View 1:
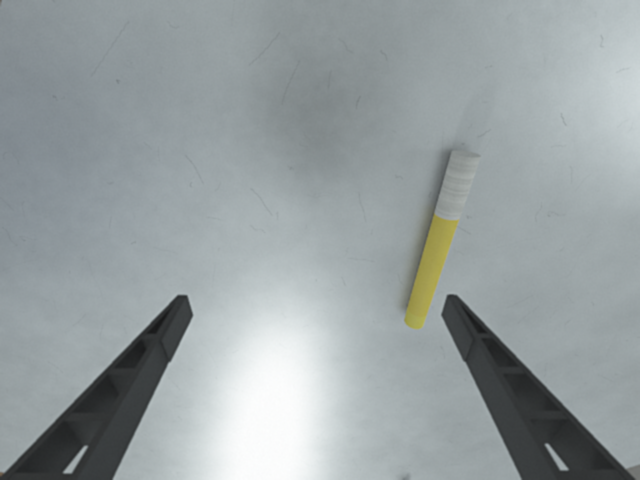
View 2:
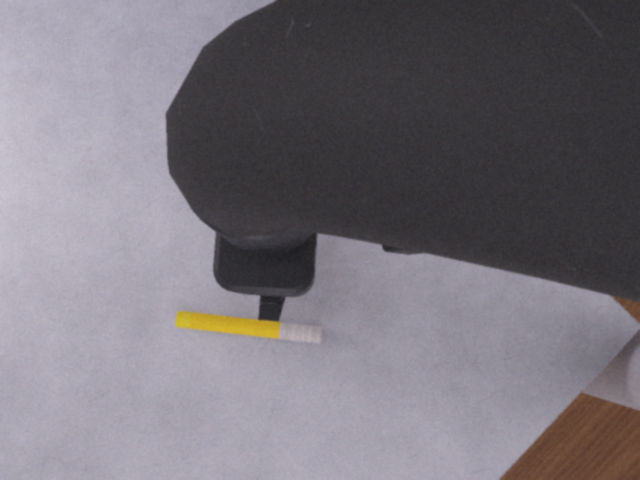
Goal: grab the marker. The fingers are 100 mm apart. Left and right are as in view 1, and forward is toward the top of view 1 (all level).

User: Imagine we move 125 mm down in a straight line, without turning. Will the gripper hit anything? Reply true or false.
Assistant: true
